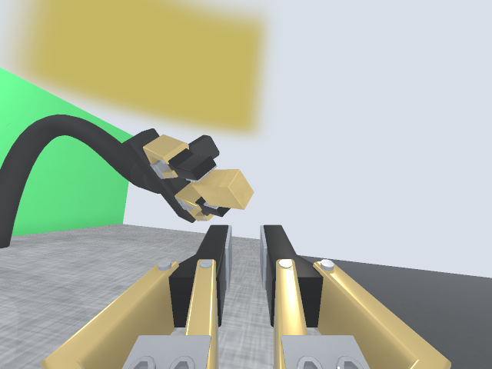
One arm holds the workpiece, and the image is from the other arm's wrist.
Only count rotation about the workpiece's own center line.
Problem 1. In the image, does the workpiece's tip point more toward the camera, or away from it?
Toward
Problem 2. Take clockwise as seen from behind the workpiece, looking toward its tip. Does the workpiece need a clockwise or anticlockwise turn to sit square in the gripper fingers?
Anticlockwise
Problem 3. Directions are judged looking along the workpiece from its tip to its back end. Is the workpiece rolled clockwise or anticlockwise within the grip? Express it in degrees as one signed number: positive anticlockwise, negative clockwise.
8.4
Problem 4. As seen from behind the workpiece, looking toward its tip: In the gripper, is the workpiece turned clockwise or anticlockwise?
Clockwise
